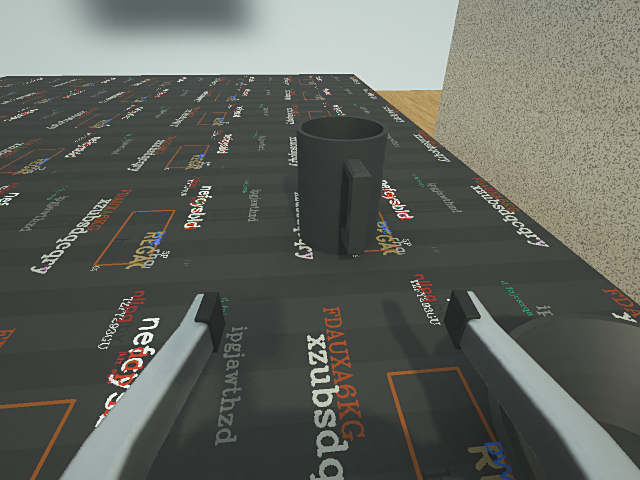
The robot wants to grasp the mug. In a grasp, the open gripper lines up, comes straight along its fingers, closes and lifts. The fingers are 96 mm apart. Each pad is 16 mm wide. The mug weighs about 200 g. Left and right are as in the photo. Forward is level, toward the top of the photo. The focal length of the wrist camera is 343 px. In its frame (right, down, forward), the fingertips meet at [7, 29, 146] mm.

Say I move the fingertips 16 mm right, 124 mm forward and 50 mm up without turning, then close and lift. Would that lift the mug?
No
